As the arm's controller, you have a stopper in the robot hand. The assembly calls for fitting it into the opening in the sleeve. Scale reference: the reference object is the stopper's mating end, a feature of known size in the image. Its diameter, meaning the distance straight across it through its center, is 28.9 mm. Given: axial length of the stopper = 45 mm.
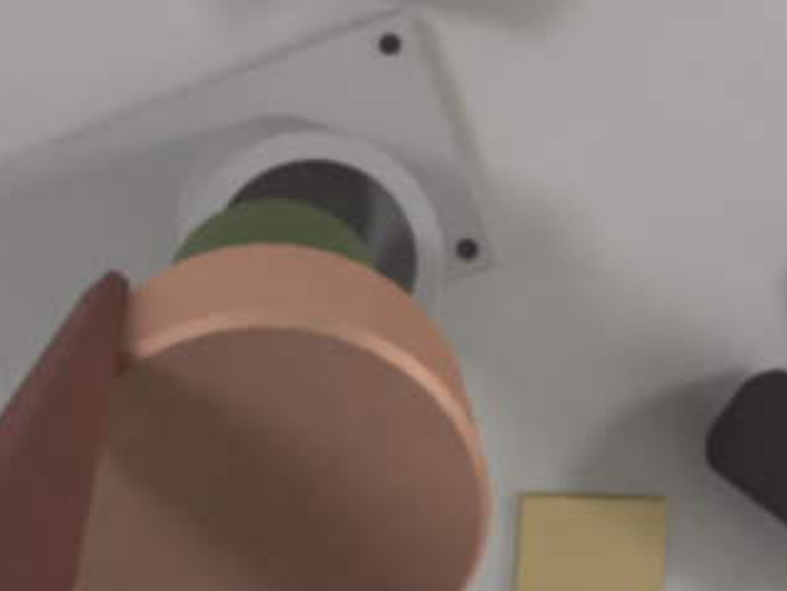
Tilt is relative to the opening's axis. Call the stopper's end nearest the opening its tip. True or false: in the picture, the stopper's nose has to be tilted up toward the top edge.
False

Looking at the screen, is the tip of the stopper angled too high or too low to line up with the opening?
Too high

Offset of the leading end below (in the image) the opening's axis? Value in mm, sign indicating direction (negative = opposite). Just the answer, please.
+2

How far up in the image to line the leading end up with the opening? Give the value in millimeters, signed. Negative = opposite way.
+2

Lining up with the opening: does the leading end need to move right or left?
right

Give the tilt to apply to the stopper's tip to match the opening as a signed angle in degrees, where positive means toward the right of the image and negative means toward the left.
-5°
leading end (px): [272, 299]
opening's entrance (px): [313, 264]
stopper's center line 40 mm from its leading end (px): [267, 487]
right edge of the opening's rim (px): [417, 262]
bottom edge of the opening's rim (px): [312, 367]
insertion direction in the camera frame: [-0.08, -0.08, 0.99]
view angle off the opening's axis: 12 deg
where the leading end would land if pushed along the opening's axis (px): [262, 276]
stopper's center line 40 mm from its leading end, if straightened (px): [309, 386]
